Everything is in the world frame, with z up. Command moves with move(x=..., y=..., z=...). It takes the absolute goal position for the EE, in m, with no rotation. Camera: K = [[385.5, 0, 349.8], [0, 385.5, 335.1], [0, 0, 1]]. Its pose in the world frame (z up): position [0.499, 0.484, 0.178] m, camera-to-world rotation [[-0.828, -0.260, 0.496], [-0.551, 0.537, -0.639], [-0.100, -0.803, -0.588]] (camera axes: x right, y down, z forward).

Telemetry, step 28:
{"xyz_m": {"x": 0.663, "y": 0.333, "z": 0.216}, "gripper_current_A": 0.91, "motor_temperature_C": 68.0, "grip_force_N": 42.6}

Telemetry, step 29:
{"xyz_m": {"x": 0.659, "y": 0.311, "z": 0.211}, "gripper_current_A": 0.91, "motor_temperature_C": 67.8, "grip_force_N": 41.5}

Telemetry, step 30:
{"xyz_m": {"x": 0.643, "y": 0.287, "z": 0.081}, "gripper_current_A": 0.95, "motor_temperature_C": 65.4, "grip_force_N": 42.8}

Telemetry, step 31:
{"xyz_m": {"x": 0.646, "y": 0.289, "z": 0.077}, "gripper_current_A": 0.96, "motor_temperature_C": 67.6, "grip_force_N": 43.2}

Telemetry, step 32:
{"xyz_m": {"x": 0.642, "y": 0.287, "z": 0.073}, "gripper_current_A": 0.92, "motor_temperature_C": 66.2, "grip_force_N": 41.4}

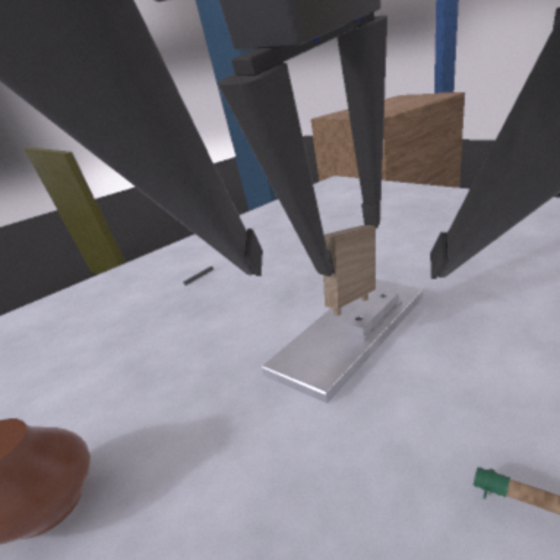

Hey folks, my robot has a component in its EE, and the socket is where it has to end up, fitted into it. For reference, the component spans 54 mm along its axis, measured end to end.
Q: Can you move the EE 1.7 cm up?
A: move(x=0.642, y=0.287, z=0.090)
